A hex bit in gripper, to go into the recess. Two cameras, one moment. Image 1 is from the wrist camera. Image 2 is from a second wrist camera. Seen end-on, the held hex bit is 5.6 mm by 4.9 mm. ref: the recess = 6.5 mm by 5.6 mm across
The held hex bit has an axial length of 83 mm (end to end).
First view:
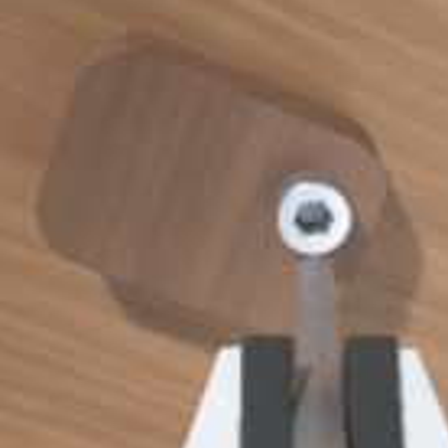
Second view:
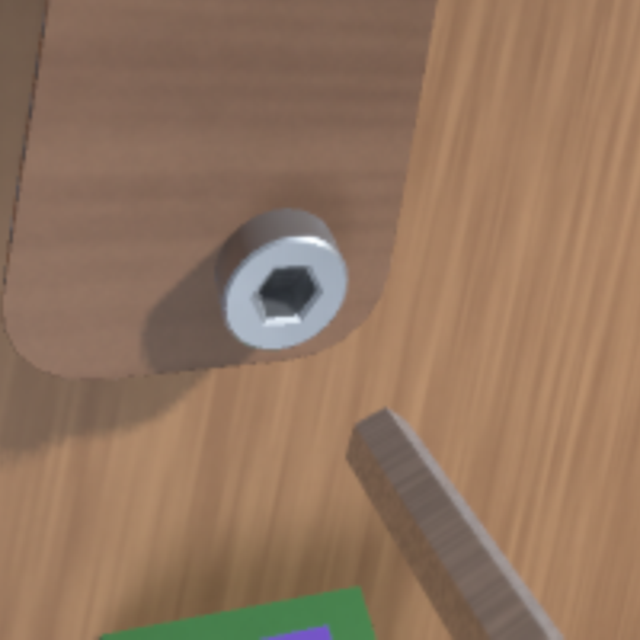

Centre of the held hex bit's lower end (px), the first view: (315, 271)
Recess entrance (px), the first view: (314, 220)
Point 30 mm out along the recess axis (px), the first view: (325, 287)
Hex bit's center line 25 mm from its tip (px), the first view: (316, 326)
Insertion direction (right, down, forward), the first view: [-0.03, -0.46, 0.88]
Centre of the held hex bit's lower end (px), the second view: (375, 437)
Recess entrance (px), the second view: (287, 295)
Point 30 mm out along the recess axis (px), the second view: (345, 464)
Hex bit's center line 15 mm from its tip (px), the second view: (440, 537)
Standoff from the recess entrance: 30.5 mm
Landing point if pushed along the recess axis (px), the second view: (310, 272)
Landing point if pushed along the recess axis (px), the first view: (305, 204)
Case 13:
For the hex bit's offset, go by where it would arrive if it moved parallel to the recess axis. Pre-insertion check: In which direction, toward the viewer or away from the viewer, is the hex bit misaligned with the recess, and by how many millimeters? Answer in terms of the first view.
Toward the viewer, 3.0 mm
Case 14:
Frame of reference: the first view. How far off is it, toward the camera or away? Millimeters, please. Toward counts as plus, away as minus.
+3.0 mm
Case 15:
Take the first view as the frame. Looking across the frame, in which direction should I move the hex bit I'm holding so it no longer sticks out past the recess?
To the right.
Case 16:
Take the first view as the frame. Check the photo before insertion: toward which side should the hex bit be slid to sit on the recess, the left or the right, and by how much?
The right, 1.0 mm
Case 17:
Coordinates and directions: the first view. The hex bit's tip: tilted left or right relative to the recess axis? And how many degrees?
2° right
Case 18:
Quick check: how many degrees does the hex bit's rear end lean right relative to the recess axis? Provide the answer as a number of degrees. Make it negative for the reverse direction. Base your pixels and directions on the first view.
-2
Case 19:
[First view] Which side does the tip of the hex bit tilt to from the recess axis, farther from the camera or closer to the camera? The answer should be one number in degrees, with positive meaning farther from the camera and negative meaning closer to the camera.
6
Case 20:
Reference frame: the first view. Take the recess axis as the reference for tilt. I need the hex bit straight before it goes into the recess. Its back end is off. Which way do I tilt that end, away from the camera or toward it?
Away from the camera.
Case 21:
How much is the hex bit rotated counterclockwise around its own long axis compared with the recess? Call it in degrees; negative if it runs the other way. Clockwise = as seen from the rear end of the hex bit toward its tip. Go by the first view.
22
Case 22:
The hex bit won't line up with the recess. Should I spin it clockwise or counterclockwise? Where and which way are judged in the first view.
Spin it 22° clockwise.
